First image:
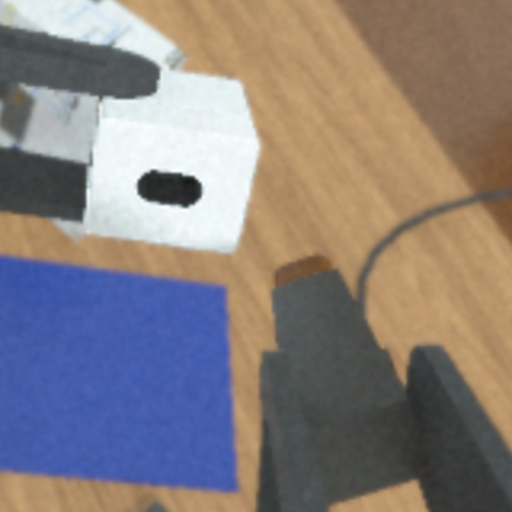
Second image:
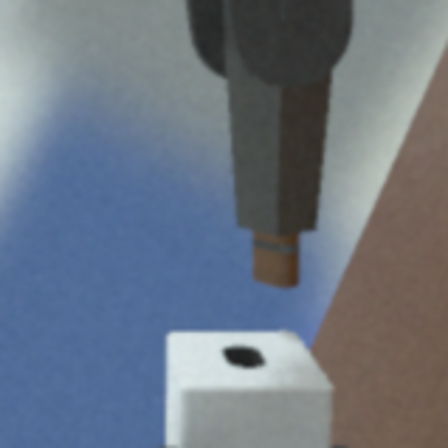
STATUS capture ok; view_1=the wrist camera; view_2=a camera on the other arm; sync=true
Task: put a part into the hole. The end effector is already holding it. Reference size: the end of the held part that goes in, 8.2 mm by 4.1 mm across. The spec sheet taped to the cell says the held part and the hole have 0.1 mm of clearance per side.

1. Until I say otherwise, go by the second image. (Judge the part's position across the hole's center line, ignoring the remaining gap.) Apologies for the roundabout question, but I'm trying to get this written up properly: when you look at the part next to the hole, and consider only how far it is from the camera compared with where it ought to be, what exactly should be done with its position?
Move it closer to the camera
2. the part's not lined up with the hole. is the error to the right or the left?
to the right
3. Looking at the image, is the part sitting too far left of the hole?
No
